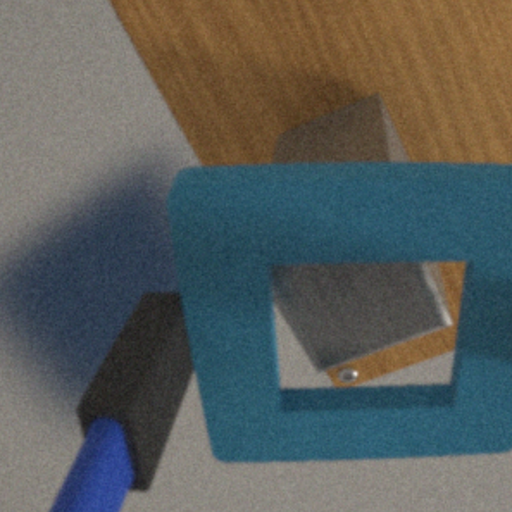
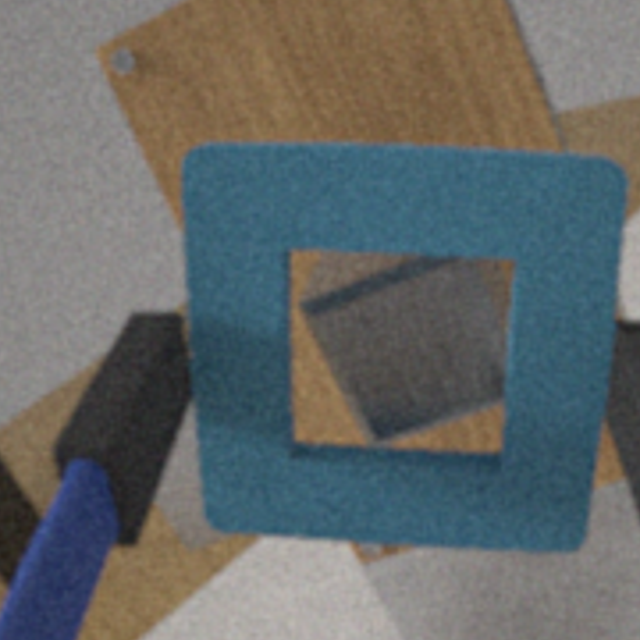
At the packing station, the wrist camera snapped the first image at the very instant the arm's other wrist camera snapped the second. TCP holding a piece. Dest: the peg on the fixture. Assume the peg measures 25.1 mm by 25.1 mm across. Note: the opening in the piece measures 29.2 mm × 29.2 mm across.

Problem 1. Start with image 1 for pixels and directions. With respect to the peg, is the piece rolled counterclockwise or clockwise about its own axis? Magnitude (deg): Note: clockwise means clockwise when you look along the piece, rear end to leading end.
24° clockwise

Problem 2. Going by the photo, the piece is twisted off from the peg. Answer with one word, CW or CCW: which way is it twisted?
CW

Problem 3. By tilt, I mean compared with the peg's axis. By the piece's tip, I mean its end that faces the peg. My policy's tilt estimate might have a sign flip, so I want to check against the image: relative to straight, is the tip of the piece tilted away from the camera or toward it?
The tip is tilted toward the camera.

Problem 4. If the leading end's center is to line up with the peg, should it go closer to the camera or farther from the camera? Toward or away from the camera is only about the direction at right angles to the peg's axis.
closer

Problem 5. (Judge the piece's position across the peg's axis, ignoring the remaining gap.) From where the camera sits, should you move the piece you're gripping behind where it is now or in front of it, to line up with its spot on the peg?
In front

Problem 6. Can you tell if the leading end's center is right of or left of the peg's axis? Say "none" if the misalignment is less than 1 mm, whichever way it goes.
right
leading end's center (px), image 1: [367, 319]
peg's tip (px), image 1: [354, 300]
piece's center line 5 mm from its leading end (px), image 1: [369, 339]
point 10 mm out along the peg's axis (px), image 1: [355, 338]
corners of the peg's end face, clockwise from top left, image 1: [265, 273], [390, 222], [438, 326], [323, 369]
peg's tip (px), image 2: [414, 356]
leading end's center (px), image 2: [399, 350]
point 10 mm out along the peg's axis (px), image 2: [411, 388]
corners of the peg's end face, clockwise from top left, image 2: [313, 317], [457, 261], [512, 394], [375, 442]
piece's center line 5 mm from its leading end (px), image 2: [396, 363]
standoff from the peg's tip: 2.5 mm
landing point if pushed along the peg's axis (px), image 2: [400, 342]
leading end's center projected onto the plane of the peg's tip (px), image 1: [366, 310]
